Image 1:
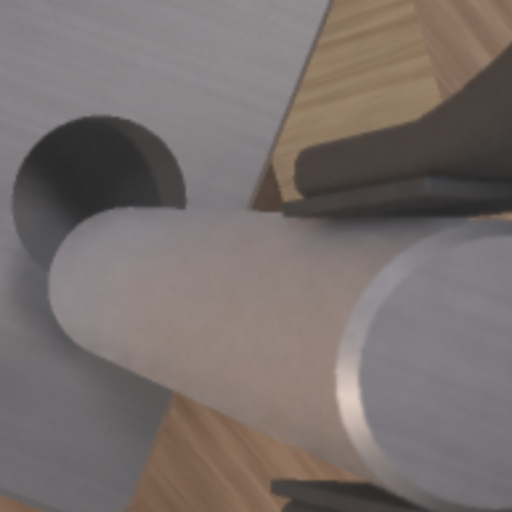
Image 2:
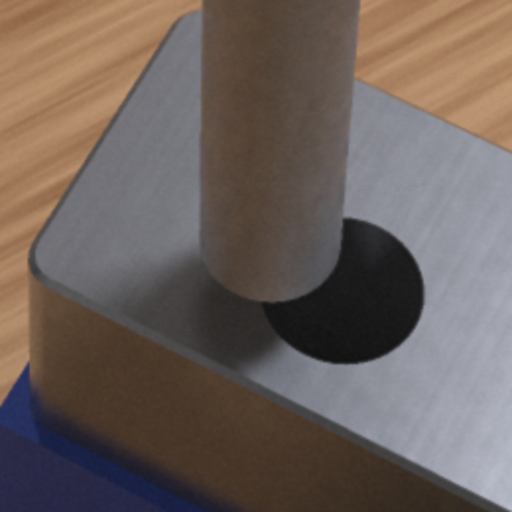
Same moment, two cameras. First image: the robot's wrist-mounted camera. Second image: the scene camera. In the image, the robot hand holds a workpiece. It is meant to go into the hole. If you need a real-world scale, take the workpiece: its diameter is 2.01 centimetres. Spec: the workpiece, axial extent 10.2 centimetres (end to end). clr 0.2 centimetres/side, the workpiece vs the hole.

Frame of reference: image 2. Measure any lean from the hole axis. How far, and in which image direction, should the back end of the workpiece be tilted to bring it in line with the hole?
3° to the right

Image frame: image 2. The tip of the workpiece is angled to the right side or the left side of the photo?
It is angled to the right side.

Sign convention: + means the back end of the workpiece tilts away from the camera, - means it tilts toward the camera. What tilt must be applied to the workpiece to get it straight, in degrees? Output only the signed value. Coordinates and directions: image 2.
-3

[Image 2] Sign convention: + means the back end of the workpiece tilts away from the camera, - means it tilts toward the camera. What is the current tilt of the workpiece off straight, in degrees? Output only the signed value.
+3

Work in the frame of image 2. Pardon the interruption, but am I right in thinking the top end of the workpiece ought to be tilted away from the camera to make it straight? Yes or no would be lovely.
No

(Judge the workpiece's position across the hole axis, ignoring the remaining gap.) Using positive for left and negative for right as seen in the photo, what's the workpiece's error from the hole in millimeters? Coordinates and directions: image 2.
+11.2 mm
